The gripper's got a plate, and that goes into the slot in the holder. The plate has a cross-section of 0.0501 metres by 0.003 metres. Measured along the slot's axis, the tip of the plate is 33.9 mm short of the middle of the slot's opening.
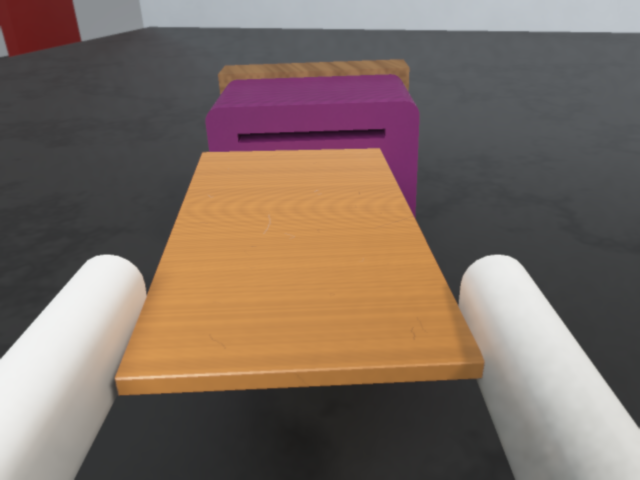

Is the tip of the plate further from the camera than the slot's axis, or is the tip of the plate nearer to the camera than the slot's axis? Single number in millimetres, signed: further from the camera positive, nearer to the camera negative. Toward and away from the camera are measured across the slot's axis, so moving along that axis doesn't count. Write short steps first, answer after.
Tip at (292, 155), slot at (311, 135)
Gap along the axis ≈ 33.9 mm
Pushed straight in, it lands at (297, 122)
Its miss has a component of 11.8 px nearer to the camera
Scale that way ≈ 2.87 px/mm
Offset = 11.8 / 2.87 = 4.1 mm
Answer: -4.1

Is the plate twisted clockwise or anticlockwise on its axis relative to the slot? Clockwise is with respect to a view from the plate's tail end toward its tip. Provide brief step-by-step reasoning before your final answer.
Across its tip, its midline runs from (203, 157) to (379, 153)
Matched to the slot, that would run from (203, 160) to (379, 150)
So it's rolled about 2° clockwise
Answer: clockwise

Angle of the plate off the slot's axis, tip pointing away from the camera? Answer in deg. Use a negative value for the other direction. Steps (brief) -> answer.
Tip at (292, 155)
50 mm back along its center line: (296, 233)
If it were straight, that would be at (280, 234)
The difference has a component of 2.9 px nearer to the camera
At about 4.32 px/mm, that's 2.9 / 4.32 = 0.7 mm
Its tail end leans asin(0.7 / 50) = 1° that way, so its tip points further from the camera
Answer: +1

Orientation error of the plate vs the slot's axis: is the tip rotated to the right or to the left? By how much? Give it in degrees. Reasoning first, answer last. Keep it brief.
Tip at (292, 155)
50 mm back along its center line: (296, 233)
If it were straight, that would be at (280, 234)
The difference has a component of 15.9 px to the right
At about 4.86 px/mm, that's 15.9 / 4.86 = 3.3 mm
Its tail end leans asin(3.3 / 50) = 4° that way, so its tip points to the left
Answer: left, 4°
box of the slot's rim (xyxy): [237, 128, 385, 143]
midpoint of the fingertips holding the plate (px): (303, 300)
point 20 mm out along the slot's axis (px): (310, 155)
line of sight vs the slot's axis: 17°
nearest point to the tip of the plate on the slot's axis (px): (309, 170)
